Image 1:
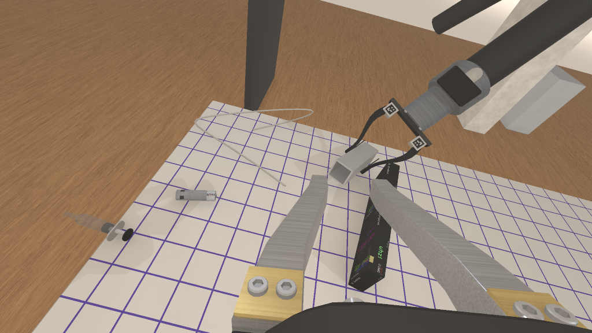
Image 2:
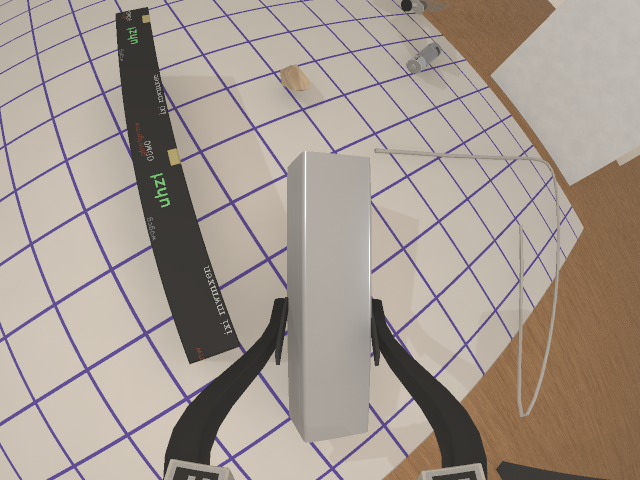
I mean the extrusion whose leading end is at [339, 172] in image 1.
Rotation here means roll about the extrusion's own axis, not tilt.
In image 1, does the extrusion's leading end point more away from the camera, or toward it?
Toward
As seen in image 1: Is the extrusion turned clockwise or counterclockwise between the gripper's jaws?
Counterclockwise
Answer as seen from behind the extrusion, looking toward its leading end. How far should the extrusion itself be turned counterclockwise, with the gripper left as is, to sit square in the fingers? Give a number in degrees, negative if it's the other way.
+19.4
